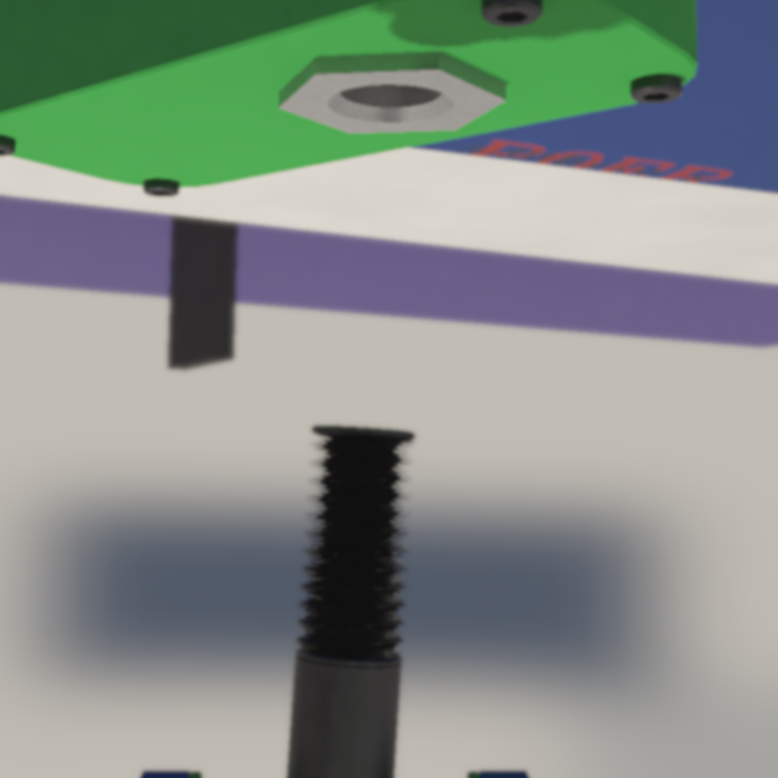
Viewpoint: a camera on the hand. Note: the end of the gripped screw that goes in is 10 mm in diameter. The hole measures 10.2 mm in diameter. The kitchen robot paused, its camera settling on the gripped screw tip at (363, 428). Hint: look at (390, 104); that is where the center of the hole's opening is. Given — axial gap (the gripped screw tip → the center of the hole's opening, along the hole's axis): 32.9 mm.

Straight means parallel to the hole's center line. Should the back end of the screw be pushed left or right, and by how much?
Right, 3°
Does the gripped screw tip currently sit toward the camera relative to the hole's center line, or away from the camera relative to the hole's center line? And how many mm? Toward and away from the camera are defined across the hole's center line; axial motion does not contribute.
8.2 mm toward
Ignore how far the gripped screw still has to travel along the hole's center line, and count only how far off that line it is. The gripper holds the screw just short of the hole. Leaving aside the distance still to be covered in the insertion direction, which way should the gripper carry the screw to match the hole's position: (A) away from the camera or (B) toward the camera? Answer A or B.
A
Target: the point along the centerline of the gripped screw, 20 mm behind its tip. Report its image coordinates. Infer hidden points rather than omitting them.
(348, 650)
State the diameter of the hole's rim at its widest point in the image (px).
102
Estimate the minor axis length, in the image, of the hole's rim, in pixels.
31
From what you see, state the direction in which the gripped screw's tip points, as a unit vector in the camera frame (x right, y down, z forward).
[0.07, -0.99, 0.09]
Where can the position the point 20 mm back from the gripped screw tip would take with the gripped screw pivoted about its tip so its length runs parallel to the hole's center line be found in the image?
(359, 651)
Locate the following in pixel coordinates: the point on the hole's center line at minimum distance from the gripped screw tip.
(385, 432)
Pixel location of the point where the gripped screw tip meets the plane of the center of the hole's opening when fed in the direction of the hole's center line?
(369, 78)
